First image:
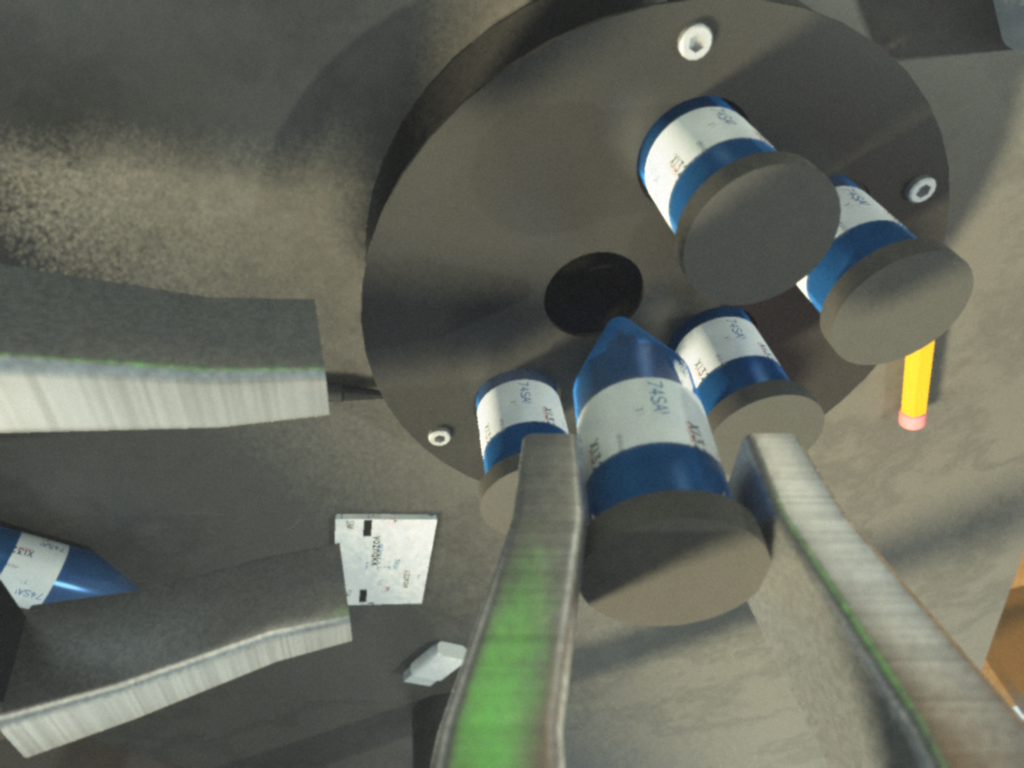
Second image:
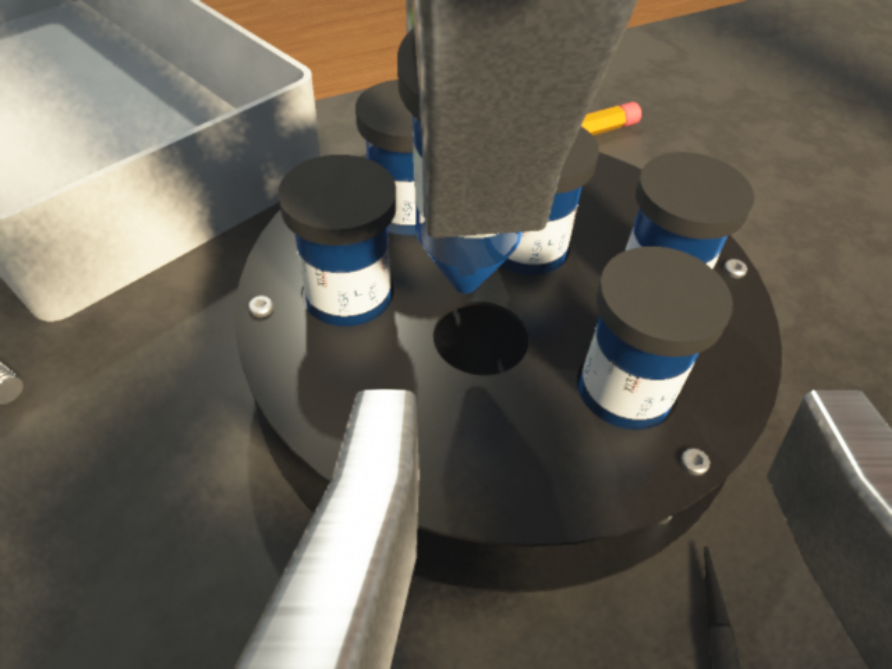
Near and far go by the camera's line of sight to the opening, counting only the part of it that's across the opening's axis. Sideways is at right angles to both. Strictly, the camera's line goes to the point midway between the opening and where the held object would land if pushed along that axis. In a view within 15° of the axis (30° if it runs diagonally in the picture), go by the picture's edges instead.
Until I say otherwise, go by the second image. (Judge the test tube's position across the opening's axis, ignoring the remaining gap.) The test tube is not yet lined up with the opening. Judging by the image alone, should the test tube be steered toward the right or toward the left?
Toward the right

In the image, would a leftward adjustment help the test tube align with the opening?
No

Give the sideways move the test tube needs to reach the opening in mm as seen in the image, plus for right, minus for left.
+5.9 mm

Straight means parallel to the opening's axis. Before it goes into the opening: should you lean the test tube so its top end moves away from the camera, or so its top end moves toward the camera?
away

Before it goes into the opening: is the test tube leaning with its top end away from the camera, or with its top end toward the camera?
toward

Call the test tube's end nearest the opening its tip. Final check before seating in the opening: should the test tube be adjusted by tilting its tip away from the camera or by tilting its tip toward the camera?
It should be adjusted by tilting its tip 8° toward the camera.
